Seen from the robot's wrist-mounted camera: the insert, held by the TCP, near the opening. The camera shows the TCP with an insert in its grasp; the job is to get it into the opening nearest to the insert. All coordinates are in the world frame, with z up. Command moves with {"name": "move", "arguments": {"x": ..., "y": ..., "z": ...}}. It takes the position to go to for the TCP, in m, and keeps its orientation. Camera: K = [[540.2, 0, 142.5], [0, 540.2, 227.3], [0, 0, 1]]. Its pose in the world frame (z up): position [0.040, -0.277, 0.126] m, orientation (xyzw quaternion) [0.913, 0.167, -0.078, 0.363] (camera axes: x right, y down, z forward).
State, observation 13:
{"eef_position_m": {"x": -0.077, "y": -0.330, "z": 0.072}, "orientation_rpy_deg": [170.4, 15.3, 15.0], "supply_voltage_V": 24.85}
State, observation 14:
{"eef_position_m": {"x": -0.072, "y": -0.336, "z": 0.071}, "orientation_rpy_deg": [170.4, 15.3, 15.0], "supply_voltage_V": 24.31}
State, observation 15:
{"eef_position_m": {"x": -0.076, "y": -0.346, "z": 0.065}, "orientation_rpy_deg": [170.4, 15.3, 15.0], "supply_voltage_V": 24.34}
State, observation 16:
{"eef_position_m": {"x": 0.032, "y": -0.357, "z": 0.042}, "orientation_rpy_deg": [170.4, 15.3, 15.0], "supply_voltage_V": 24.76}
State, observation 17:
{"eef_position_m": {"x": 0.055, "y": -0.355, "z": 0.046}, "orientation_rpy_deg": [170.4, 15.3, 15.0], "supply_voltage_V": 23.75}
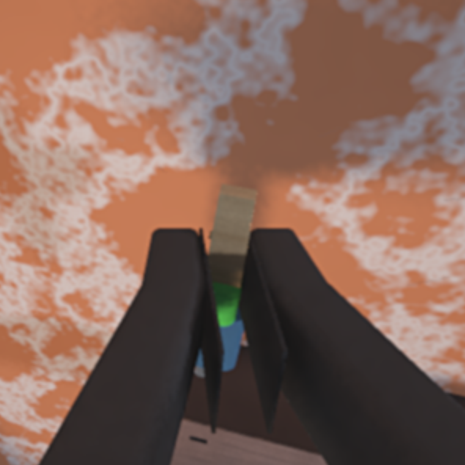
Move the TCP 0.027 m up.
{"name": "move", "arguments": {"x": 0.055, "y": -0.355, "z": 0.073}}
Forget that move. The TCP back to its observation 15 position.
{"name": "move", "arguments": {"x": -0.076, "y": -0.346, "z": 0.065}}
